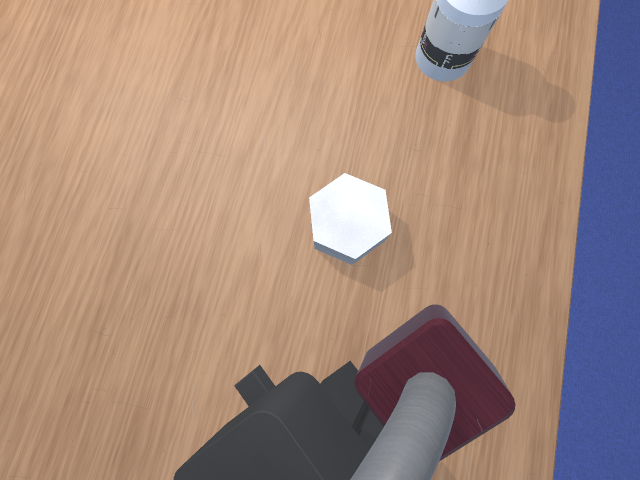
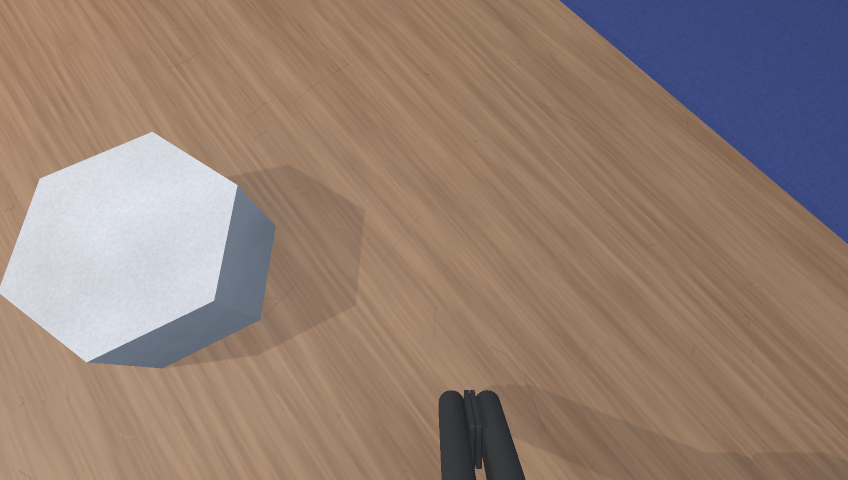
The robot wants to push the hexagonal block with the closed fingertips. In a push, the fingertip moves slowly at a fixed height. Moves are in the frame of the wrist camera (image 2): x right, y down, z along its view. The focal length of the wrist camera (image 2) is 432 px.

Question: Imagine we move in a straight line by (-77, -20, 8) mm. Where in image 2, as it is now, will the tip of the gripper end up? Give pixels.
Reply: (182, 323)

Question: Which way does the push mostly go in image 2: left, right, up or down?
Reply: left

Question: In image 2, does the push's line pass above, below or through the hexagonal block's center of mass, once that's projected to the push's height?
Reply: Below it

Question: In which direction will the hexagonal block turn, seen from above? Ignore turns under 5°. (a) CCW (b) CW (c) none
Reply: b
